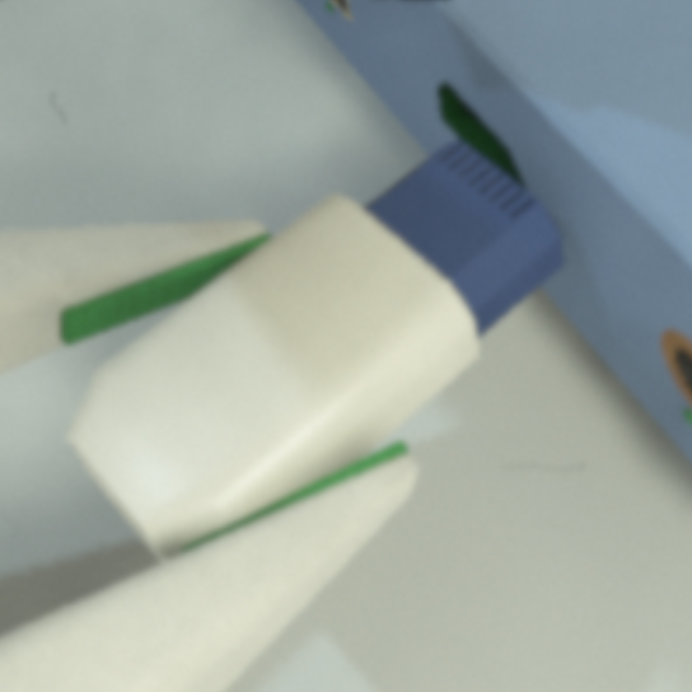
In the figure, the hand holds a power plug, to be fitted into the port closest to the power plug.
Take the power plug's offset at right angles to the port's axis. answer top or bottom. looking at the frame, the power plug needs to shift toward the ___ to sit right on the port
top
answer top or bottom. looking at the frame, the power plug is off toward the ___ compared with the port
bottom
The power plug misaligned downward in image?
Yes
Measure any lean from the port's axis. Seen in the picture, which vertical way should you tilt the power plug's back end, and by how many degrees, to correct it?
Up, 9°
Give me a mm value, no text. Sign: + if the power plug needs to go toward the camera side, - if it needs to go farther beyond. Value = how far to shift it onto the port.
-9
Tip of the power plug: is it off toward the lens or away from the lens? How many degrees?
Away from the lens, 5°
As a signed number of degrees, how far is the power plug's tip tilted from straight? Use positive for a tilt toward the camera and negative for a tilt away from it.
-5°
